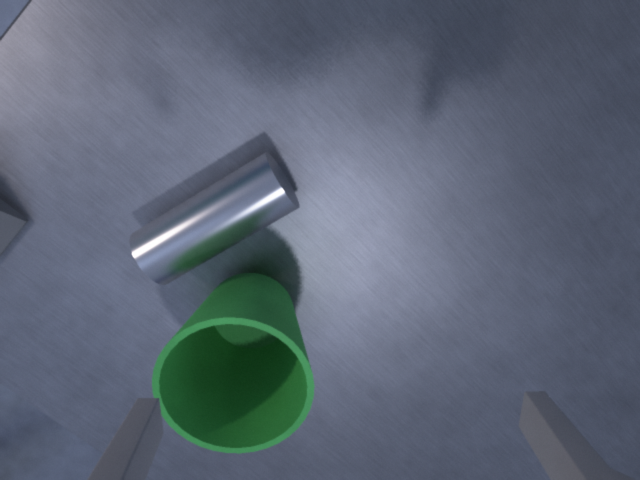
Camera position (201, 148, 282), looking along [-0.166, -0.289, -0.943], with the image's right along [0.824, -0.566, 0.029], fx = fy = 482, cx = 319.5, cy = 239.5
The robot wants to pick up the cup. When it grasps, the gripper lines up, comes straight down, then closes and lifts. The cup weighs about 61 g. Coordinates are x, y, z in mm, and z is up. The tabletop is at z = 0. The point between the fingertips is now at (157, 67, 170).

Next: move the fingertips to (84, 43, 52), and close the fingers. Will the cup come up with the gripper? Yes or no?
Yes
